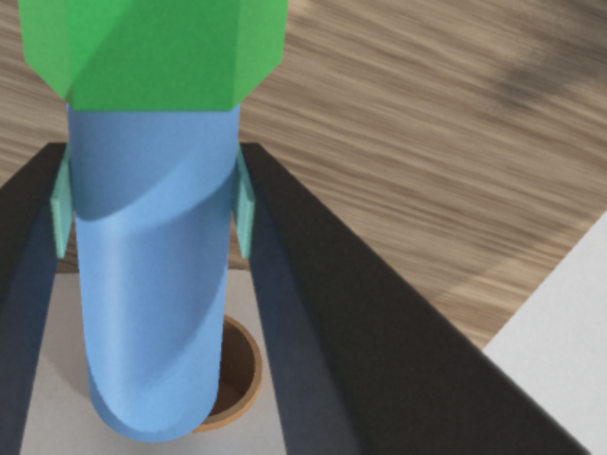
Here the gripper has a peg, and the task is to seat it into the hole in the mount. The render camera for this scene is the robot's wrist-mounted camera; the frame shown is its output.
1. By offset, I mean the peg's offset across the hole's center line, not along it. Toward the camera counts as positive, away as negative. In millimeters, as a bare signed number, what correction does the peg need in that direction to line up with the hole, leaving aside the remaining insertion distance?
-6.1
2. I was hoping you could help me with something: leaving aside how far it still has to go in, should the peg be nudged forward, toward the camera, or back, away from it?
back
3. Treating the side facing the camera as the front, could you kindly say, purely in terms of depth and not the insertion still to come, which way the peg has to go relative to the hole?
Toward the back
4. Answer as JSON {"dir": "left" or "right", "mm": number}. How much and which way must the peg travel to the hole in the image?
{"dir": "right", "mm": 9.2}
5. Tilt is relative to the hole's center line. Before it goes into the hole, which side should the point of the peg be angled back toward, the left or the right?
It should be angled back toward the right.
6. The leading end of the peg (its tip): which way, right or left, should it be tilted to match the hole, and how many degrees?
Right, 4°
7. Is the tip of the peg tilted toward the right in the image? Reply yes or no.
no
